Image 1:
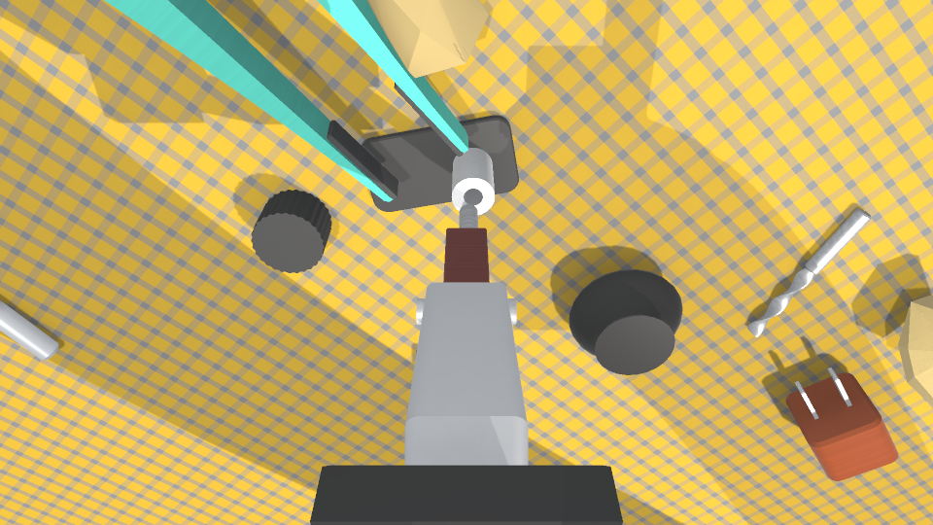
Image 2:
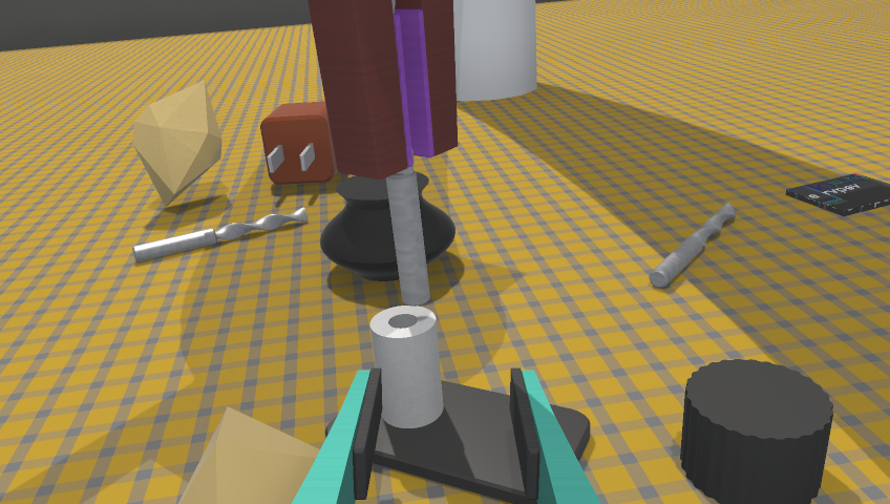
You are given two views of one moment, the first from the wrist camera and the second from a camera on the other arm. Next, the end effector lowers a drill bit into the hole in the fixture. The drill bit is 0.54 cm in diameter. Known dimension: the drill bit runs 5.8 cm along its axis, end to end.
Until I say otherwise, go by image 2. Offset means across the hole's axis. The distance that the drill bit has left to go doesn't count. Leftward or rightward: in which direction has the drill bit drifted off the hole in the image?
Rightward
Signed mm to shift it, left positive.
3 mm
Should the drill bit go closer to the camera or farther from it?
Closer
